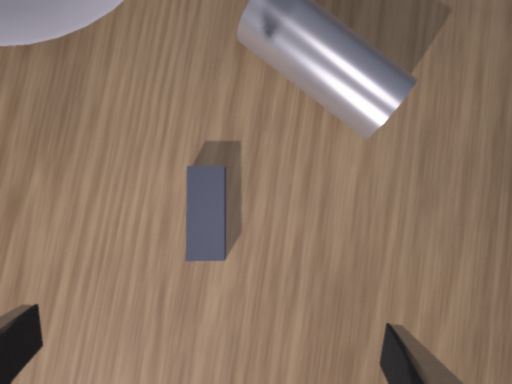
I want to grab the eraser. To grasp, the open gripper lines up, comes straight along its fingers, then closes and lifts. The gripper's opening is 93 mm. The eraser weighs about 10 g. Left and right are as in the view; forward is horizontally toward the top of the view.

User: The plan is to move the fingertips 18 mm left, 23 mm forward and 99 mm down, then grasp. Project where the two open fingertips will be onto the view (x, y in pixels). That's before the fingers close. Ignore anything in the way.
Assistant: (118, 232) and (285, 241)

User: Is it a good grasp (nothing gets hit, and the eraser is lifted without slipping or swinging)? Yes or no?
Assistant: Yes

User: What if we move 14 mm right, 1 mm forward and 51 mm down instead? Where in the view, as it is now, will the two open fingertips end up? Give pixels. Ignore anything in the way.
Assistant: (148, 288) and (372, 300)

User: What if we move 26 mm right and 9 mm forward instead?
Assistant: (137, 289) and (475, 308)

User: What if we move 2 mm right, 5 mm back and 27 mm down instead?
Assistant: (92, 317) and (361, 332)

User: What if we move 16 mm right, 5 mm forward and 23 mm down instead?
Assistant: (130, 289) and (405, 304)
